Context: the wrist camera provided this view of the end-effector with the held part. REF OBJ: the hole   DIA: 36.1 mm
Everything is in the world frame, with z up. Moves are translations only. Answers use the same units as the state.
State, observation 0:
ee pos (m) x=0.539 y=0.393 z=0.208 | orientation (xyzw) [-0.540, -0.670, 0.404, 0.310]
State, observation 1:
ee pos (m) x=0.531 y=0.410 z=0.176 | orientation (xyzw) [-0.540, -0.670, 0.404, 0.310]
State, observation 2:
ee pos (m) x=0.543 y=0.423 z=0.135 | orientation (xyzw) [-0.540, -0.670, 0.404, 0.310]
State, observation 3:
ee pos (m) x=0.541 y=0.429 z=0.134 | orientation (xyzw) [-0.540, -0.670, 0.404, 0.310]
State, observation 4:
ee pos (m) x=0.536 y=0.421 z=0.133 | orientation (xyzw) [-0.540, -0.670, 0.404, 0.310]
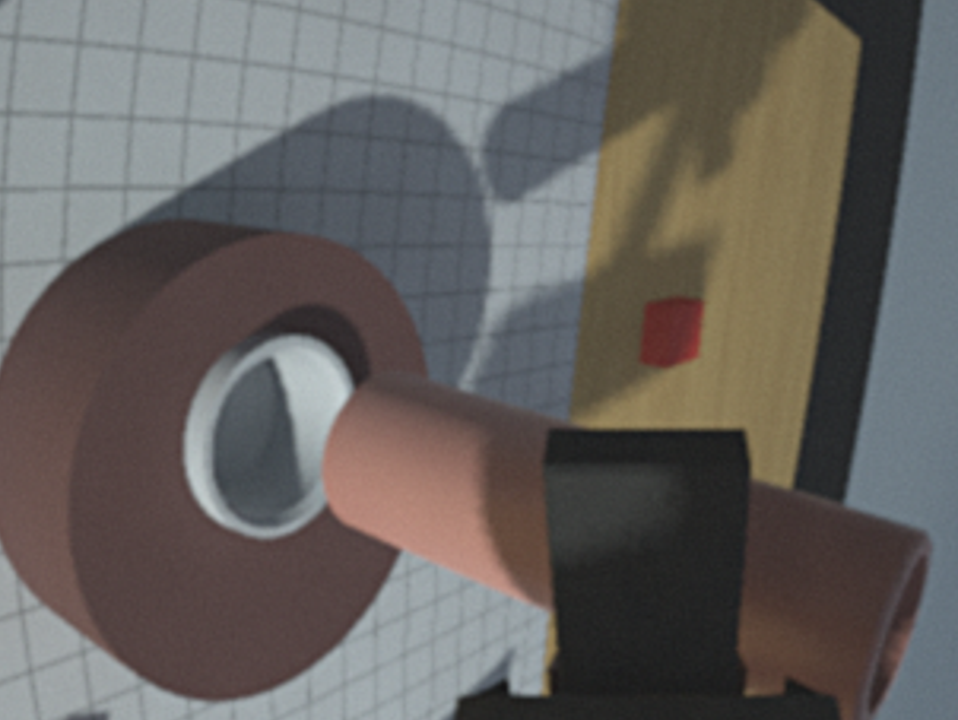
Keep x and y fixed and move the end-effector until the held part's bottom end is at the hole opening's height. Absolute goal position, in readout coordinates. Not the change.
x=0.536 y=0.421 z=0.106
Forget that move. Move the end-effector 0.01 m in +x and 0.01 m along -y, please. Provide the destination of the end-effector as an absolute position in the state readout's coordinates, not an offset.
x=0.546 y=0.411 z=0.133
